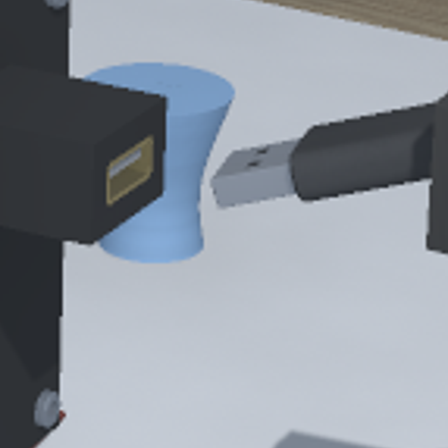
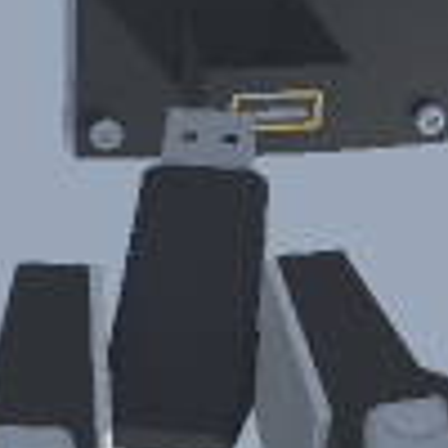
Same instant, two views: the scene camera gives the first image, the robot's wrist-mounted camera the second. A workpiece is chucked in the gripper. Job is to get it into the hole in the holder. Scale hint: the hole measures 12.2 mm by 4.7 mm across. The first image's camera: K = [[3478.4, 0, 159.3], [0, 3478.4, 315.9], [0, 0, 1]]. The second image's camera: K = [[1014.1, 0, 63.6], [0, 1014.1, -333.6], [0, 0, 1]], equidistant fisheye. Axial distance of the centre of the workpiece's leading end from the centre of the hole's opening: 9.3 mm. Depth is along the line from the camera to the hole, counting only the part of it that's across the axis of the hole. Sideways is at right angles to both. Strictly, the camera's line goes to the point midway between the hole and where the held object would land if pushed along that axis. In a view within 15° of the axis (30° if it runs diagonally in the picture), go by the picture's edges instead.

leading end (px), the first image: (224, 180)
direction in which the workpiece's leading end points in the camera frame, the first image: [-0.92, 0.16, 0.34]
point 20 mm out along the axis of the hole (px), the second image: (305, 173)
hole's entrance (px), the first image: (129, 170)
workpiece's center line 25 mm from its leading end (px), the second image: (195, 260)
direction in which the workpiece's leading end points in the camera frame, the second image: [0.19, -0.32, 0.93]
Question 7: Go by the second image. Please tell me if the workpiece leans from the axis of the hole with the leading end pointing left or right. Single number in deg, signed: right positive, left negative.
17
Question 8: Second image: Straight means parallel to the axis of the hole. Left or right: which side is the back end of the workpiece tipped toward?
Left
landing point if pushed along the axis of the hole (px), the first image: (164, 167)
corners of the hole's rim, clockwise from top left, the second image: (236, 98), (317, 95), (314, 123), (234, 127)
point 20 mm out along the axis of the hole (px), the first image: (262, 198)
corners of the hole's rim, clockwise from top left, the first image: (109, 168), (150, 140), (149, 172), (108, 200)
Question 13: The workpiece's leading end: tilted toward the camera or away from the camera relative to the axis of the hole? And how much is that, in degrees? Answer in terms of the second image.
14° toward
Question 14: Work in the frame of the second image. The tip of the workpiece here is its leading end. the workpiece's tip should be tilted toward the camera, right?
no
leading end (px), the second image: (212, 120)
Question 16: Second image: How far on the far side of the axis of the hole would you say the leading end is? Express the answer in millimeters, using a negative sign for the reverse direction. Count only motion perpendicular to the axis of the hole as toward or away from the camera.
-7
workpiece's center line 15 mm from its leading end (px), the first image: (326, 160)
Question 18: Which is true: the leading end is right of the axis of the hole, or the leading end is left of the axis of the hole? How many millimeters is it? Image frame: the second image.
9 mm left
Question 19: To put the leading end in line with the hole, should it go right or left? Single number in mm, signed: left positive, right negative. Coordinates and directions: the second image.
-9
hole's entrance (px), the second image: (276, 111)
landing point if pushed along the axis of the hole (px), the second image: (203, 94)
